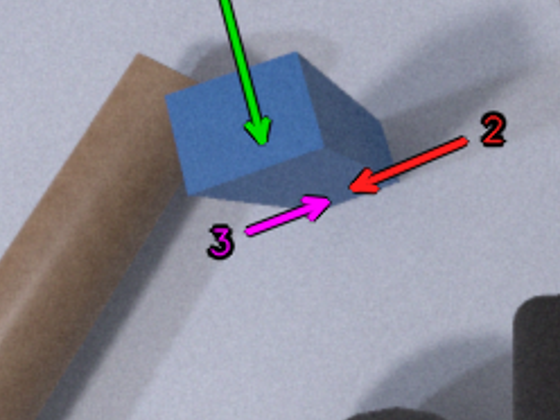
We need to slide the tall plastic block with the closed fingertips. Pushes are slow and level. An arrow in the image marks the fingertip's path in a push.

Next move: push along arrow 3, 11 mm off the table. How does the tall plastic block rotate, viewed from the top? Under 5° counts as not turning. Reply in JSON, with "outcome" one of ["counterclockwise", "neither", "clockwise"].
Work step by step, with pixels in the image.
The push goes from (248, 231) to (325, 202).
In the image, it goes mostly right.
The center of mass is at (309, 148). Projected to the push's height, it's at (341, 162).
The push's line passes below the center of mass.
Pushing right, below the center of mass, turns it counterclockwise.
Answer: {"outcome": "counterclockwise"}
